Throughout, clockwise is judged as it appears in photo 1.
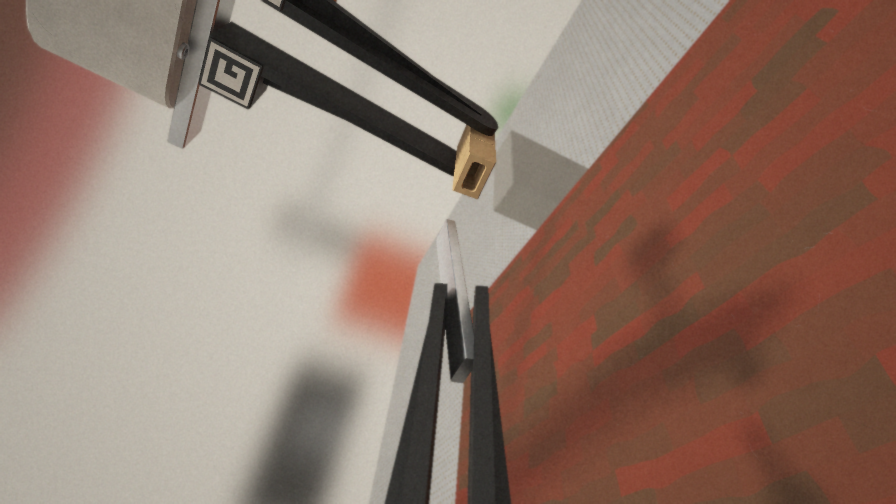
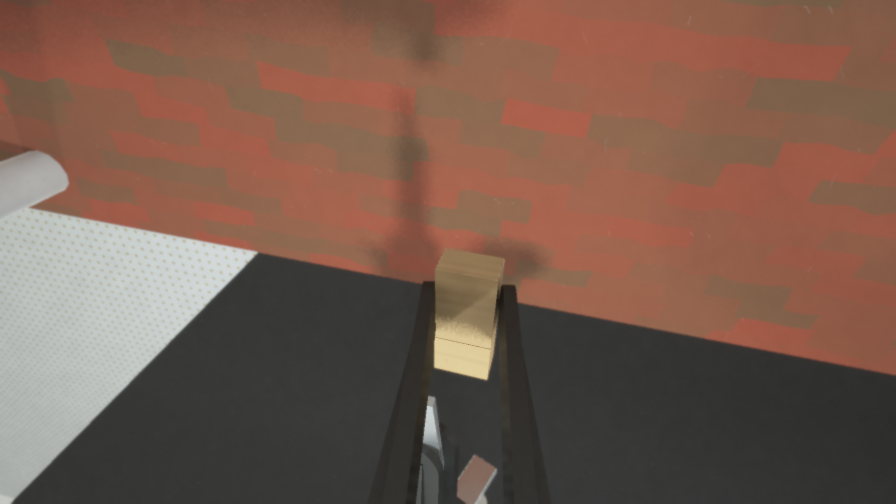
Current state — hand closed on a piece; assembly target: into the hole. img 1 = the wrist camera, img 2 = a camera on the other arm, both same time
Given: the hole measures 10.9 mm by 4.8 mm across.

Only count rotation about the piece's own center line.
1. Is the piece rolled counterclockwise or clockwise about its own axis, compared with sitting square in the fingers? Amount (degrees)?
20 degrees clockwise
